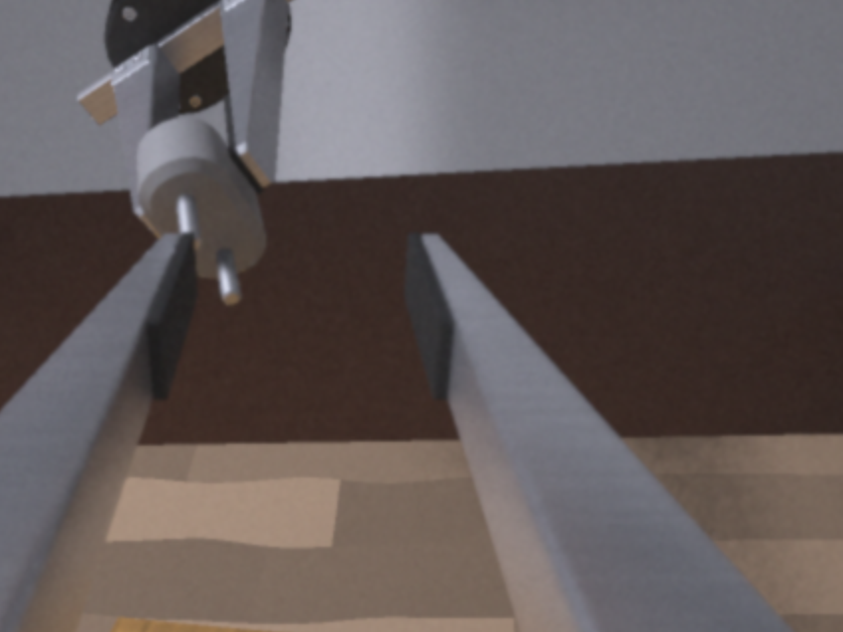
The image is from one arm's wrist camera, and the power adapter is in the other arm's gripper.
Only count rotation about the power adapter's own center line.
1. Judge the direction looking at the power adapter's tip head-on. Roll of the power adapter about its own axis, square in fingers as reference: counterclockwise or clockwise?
clockwise
